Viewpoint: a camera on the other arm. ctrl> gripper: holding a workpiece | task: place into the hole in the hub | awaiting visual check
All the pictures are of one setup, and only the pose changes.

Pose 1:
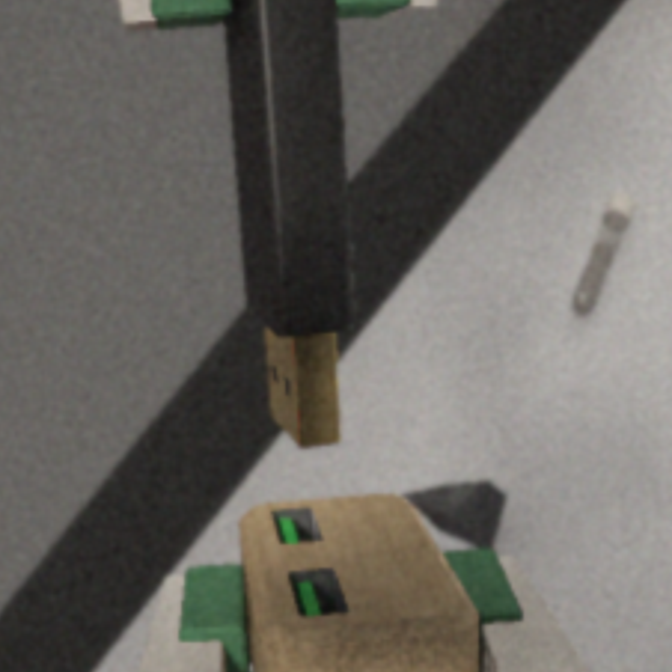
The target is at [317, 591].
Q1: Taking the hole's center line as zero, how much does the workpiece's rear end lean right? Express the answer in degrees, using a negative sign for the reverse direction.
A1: 0

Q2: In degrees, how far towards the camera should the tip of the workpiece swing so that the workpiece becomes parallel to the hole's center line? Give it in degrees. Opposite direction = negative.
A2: 3

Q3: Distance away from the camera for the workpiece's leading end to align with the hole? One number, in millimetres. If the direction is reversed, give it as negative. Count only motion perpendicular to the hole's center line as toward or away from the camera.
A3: -3.9

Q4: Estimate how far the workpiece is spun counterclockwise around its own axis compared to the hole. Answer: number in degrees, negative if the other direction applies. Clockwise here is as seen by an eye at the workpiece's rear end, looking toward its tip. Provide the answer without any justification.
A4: 8
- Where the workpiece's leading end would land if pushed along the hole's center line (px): [313, 577]

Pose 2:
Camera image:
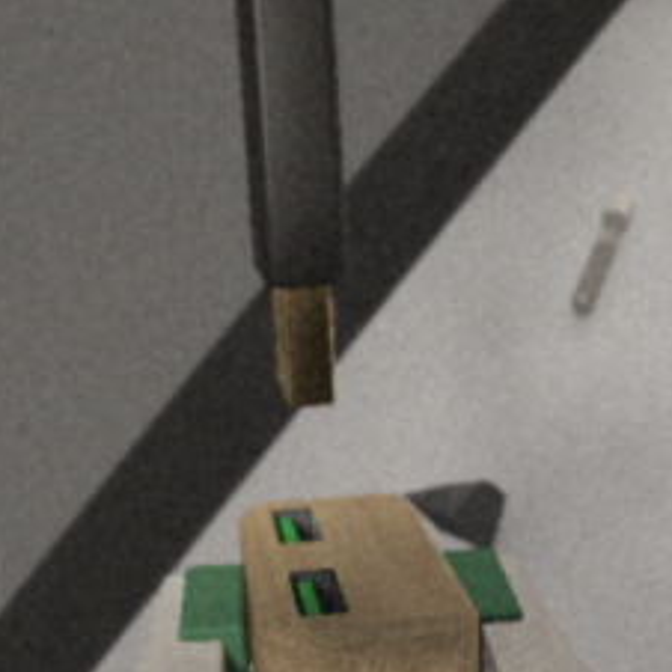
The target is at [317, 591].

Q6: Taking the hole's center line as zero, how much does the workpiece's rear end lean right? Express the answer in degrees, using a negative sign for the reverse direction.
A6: 0

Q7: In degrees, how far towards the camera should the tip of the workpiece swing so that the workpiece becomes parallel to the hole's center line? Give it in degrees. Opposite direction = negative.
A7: 0

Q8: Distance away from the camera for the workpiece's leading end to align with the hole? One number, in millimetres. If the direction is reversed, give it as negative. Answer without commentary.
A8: 0.0

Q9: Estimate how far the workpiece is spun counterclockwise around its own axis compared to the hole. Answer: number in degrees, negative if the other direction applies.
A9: 0
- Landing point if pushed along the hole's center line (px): [317, 591]

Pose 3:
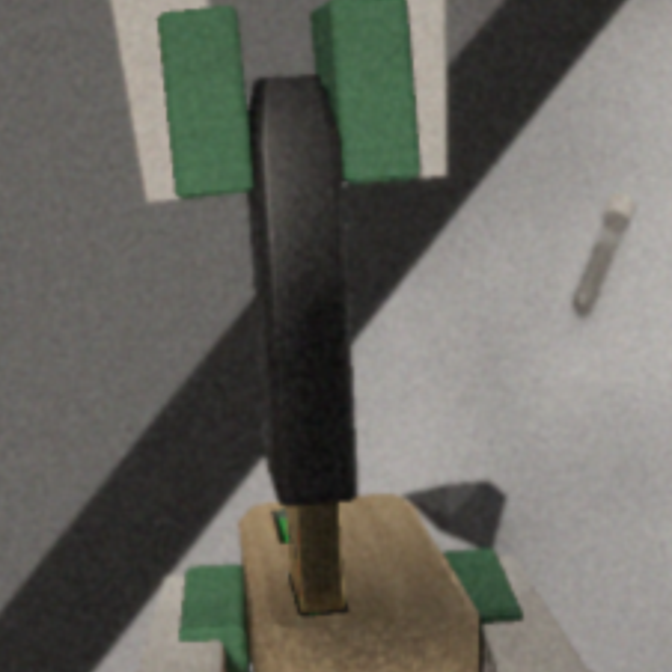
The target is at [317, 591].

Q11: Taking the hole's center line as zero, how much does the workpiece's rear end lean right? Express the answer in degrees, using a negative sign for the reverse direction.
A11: 0

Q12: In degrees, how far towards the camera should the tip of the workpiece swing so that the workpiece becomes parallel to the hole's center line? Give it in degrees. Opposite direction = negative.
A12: 0

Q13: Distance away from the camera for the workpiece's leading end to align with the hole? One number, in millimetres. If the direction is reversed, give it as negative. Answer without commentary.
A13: 0.1

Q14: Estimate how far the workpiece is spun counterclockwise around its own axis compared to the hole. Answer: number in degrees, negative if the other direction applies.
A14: 0
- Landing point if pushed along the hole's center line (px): [316, 591]

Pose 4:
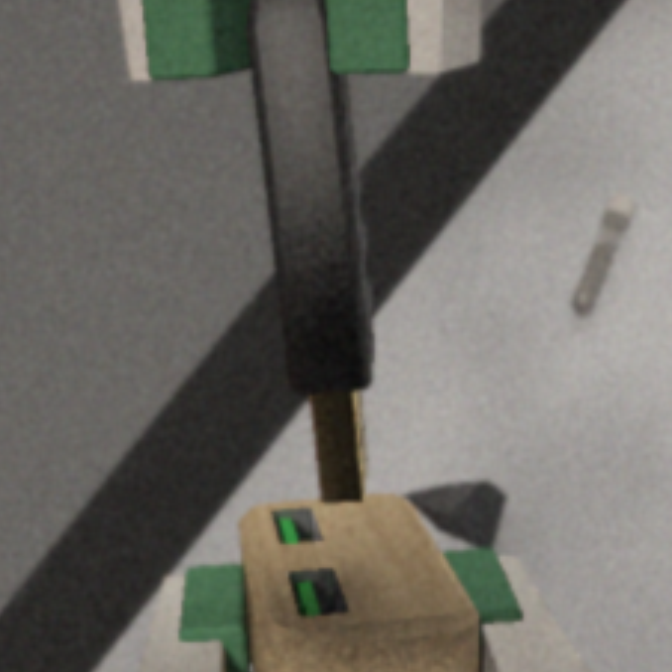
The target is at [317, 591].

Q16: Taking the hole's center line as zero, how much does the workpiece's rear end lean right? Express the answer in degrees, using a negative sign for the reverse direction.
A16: -3

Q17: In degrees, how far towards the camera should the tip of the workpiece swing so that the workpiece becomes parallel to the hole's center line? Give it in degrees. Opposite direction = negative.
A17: 4

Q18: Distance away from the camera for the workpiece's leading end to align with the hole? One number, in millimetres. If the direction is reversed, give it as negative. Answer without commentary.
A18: -2.1

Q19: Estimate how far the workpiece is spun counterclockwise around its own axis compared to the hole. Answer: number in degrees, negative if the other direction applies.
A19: -11
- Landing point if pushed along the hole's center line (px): [349, 582]

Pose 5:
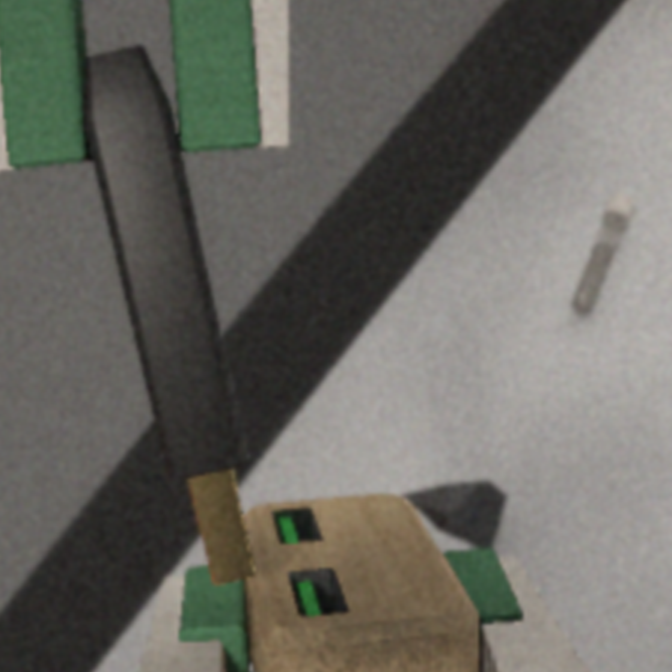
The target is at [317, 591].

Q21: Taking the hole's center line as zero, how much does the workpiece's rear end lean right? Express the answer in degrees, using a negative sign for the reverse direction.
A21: -8

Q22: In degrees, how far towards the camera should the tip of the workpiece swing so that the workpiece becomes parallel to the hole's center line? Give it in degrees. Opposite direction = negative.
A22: 0

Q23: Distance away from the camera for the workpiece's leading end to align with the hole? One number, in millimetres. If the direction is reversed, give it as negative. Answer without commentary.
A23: 0.5

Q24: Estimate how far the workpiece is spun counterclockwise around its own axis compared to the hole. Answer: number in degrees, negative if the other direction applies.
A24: 0
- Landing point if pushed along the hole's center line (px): [234, 598]
